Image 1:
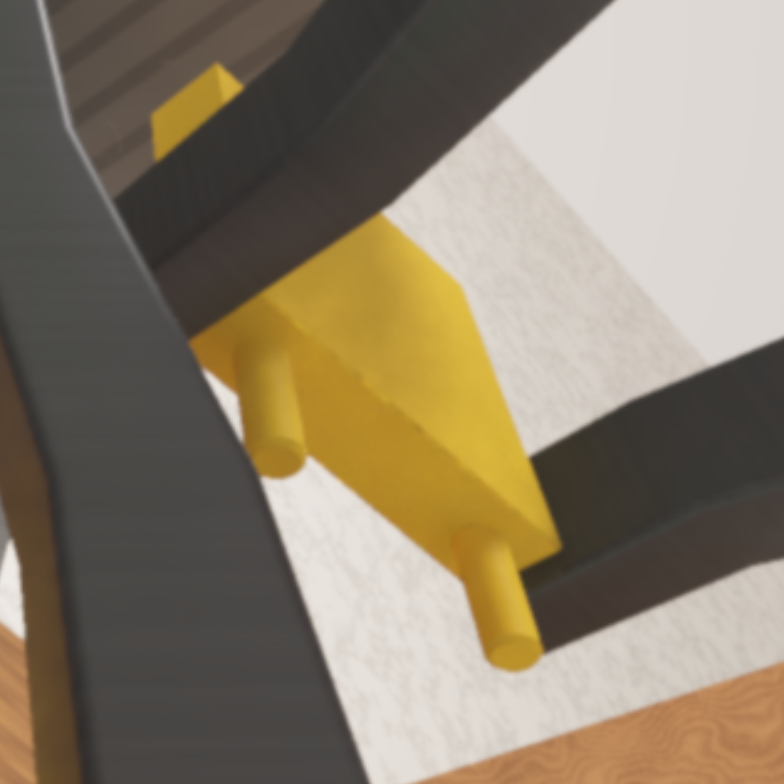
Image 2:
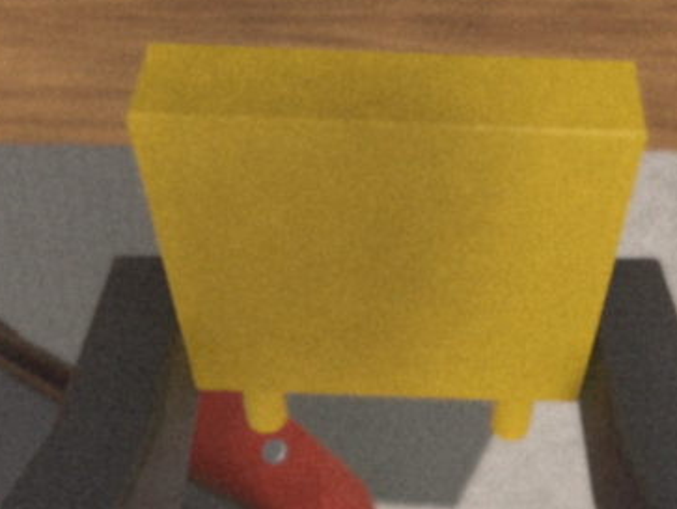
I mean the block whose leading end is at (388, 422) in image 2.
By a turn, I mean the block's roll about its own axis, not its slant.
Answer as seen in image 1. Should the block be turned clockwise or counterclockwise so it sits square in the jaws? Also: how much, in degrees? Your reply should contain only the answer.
3 deg clockwise
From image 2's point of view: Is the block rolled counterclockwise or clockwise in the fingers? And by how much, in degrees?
3 deg clockwise
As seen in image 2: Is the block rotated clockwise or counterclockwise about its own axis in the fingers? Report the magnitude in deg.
3 deg clockwise
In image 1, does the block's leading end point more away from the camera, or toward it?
toward
